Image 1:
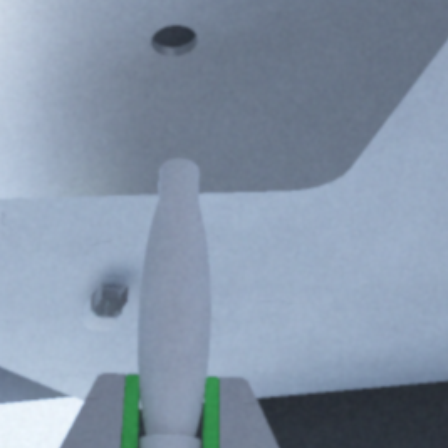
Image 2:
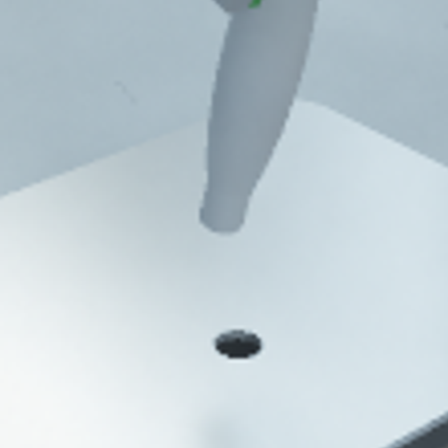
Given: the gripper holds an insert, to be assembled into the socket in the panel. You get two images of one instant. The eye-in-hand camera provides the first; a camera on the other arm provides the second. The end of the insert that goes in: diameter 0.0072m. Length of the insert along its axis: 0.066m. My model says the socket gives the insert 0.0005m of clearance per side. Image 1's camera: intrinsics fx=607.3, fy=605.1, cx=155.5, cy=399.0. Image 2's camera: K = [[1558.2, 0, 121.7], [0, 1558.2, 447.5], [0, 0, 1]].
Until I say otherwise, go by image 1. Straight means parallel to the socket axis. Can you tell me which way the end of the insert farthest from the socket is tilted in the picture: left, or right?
Left
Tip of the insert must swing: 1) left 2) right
1
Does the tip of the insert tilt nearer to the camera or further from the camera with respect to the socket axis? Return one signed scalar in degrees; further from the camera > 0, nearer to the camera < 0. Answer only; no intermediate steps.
11
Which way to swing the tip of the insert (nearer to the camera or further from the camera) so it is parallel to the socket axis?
Nearer
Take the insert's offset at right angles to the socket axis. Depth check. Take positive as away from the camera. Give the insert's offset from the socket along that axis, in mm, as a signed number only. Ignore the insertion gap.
+4.9
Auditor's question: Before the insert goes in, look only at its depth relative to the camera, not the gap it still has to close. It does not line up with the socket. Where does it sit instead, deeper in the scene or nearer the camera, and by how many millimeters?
Deeper in the scene, 4.9 mm
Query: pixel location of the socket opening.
(174, 41)
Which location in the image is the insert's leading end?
(179, 170)
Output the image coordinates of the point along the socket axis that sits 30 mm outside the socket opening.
(181, 206)
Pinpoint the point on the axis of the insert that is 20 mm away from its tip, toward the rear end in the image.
(176, 270)
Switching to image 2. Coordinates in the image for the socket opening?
(238, 344)
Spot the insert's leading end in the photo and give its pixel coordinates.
(220, 220)
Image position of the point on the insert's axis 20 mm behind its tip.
(248, 112)
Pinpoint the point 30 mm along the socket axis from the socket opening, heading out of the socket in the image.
(245, 182)
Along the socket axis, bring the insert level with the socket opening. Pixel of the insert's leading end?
(217, 331)
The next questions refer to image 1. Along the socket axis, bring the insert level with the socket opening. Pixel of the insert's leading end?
(174, 59)
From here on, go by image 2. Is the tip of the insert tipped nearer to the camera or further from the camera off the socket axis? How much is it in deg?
5° further
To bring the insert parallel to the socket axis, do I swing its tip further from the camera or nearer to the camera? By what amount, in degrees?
5° nearer
